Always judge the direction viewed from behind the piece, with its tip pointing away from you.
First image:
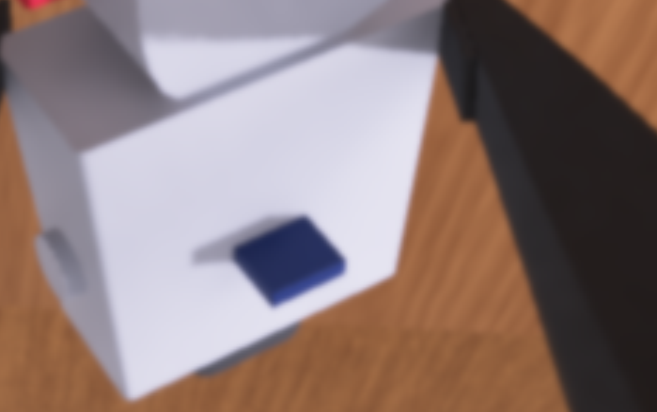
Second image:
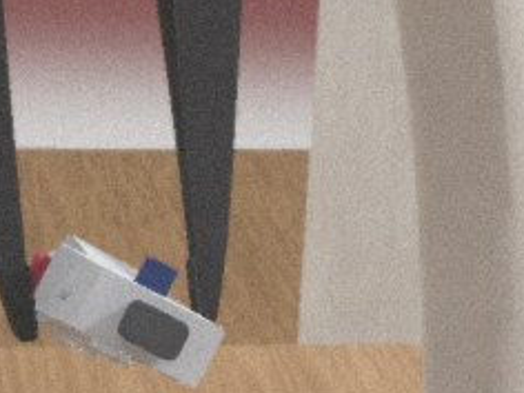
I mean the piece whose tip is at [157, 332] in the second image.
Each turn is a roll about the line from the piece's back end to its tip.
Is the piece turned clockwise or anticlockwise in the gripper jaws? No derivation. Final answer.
Anticlockwise
